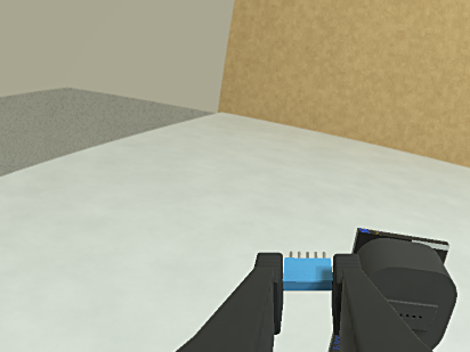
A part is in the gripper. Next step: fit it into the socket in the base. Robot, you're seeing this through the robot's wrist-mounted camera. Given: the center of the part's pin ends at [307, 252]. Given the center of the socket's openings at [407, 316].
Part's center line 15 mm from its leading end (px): [307, 278]
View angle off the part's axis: 28.6°
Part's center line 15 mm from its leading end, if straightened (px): [307, 276]
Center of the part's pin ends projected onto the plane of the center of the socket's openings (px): [307, 239]
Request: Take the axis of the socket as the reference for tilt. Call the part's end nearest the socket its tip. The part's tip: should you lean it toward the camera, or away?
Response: away
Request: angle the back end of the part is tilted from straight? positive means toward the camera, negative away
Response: -2.8°
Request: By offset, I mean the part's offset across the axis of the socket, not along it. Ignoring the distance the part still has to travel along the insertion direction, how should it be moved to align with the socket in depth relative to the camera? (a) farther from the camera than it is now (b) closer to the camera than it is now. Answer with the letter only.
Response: a
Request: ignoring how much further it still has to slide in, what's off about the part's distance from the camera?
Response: it's too close
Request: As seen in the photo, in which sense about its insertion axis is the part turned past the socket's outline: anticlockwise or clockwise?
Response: anticlockwise
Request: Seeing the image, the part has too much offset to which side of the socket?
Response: The left
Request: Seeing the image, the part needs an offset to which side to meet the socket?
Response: The right
